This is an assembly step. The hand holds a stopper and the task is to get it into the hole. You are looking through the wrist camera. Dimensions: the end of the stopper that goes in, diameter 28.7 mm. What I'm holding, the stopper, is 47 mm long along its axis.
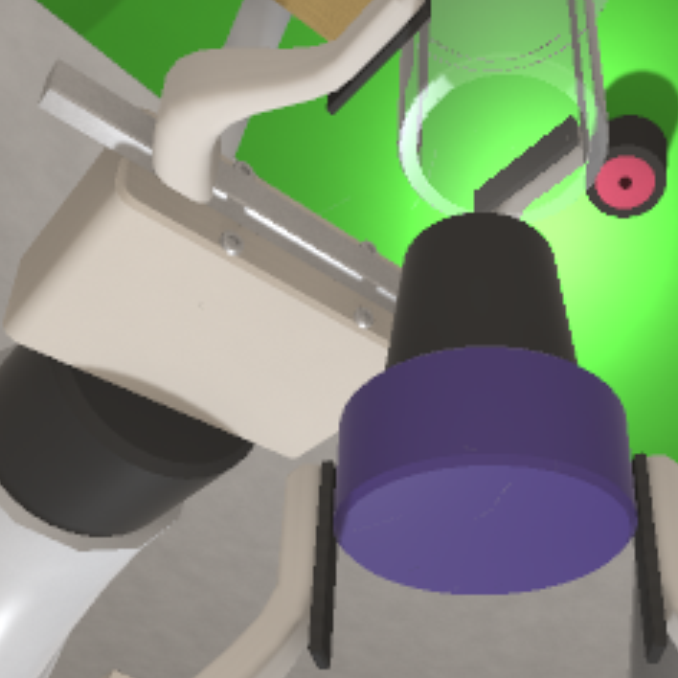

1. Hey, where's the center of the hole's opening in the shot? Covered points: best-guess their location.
(502, 150)
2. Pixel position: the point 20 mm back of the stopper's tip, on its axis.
(481, 374)
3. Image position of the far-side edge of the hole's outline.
(503, 214)
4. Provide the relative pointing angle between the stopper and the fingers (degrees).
0
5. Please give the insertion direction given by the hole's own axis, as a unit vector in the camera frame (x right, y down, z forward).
[-0.01, -0.89, 0.46]
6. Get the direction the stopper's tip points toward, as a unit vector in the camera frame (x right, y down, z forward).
[-0.01, -0.89, 0.46]
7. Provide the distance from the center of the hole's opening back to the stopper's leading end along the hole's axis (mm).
26.2
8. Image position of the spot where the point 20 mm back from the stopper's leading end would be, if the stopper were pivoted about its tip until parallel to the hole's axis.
(481, 374)
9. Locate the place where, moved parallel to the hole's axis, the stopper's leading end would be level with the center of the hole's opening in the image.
(476, 150)
